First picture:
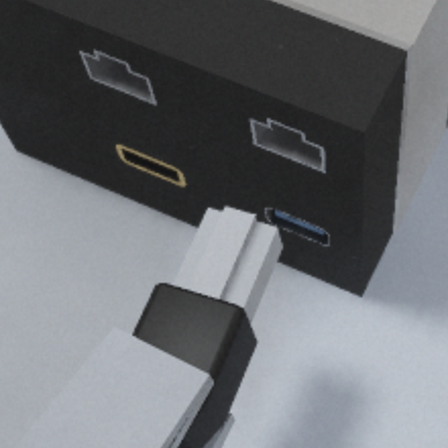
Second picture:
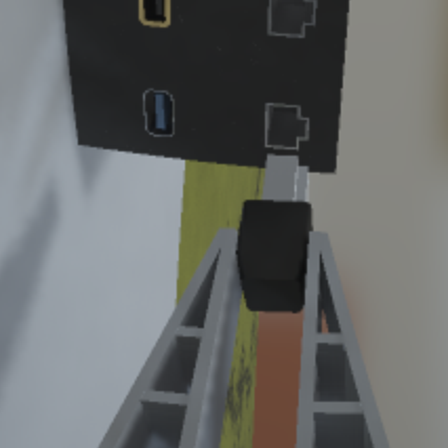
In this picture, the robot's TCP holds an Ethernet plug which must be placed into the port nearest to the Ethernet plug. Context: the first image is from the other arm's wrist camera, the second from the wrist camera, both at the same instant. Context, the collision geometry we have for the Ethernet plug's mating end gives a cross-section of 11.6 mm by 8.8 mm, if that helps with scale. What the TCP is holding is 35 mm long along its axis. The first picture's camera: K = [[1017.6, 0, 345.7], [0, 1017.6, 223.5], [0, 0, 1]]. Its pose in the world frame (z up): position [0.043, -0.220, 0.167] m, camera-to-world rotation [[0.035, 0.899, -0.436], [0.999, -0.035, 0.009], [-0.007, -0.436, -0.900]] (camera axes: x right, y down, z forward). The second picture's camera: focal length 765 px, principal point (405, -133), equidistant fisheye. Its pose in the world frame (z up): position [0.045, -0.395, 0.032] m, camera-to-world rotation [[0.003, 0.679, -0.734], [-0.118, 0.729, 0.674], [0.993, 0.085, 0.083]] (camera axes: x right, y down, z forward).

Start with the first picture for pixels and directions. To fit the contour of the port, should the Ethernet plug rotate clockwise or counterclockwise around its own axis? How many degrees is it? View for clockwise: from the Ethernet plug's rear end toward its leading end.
clockwise, 4°
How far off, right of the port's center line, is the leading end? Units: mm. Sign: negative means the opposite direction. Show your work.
Leading end at (246, 226), port at (288, 146)
Gap along the axis ≈ 16.6 mm
Pushed straight in, it lands at (292, 142)
Its miss has a component of 2.7 px right
Scale that way ≈ 6.14 px/mm
Offset = 2.7 / 6.14 = 0.4 mm
Final answer: 0.4
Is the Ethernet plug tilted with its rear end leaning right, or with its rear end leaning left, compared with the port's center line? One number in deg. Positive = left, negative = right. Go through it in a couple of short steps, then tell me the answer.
Leading end at (246, 226)
20 mm back along its center line: (196, 340)
If it were straight, that would be at (184, 337)
The difference has a component of 11.8 px right
At about 6.77 px/mm, that's 11.8 / 6.77 = 1.7 mm
Its rear end leans asin(1.7 / 20) = 5° that way, so its leading end points left
Final answer: -5
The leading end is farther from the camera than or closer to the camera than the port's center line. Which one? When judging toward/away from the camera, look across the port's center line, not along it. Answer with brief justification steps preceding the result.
The first picture: leading end at (246, 226), port at (288, 146)
The second picture: leading end at (283, 173), port at (282, 126)
Let g be the gap along the axis, d the offset away from the first picture's camera, and s the offset to the right in the first picture
s ≈ 0.4 mm
In the first picture it looks 14.2 mm out along the axis: 0.9 g + 0.43 d = 14.2
In the second picture it looks 1.8 mm across the axis (right is positive): -0.98 d - 0.21 s = 1.8
Solving: g = 16.7 mm, d = -1.9 mm
Final answer: closer
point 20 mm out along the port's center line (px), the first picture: (231, 246)
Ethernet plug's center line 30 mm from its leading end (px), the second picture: (274, 276)
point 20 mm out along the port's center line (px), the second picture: (275, 178)
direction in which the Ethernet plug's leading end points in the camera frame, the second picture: [-0.06, -0.37, 0.93]
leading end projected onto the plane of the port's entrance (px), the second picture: (289, 130)
